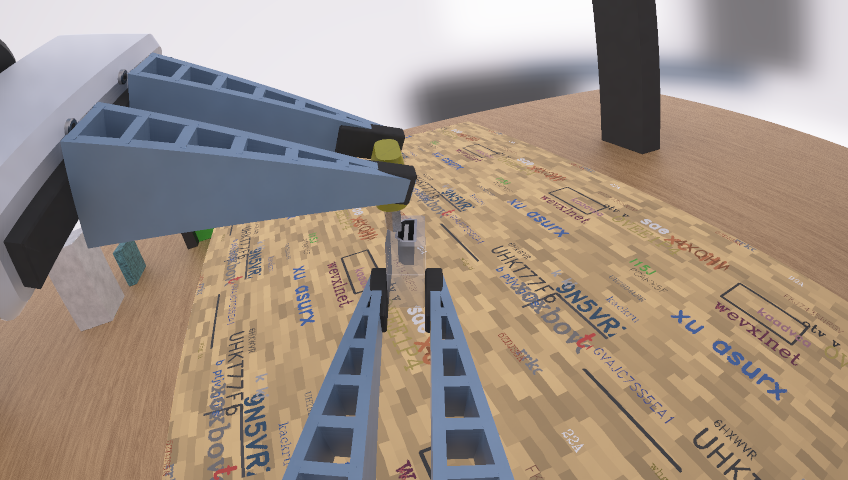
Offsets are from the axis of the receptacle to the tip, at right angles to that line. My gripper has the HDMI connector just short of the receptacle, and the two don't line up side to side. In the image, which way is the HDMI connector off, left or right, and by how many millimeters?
Left, 4.6 mm

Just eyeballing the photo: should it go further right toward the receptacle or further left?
It should go further right.

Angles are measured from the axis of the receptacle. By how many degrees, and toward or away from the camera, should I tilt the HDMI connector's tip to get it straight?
14.0 degrees, toward the camera.

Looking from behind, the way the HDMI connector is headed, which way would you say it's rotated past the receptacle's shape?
Counterclockwise.

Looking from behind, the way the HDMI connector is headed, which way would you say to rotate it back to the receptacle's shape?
Clockwise.
